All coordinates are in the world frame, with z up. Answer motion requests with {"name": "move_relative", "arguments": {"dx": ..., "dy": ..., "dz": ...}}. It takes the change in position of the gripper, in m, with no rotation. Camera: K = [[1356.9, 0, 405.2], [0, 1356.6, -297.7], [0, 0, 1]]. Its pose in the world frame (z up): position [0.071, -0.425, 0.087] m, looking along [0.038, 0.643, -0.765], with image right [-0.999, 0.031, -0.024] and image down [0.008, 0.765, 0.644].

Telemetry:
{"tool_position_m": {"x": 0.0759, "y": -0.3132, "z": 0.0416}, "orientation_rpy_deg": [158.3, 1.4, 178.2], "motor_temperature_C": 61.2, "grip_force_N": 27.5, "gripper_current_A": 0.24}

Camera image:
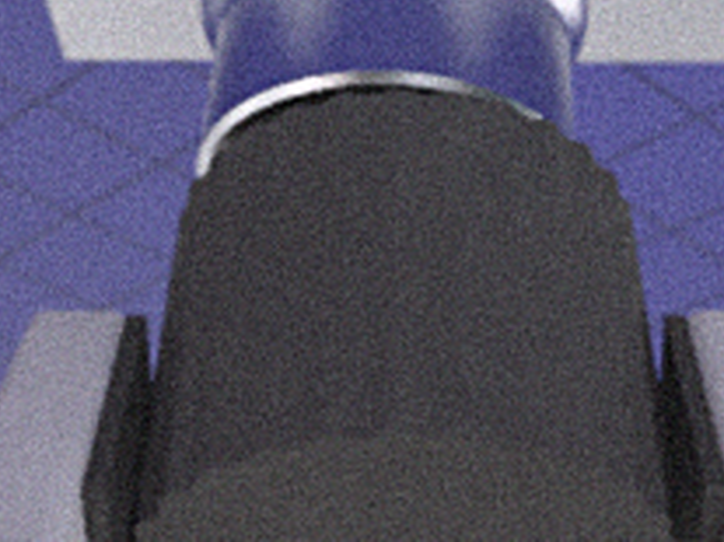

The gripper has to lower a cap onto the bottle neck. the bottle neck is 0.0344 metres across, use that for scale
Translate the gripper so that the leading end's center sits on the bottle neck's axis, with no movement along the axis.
{"name": "move_relative", "arguments": {"dx": 0.0018, "dy": -0.0003, "dz": 0.0000}}
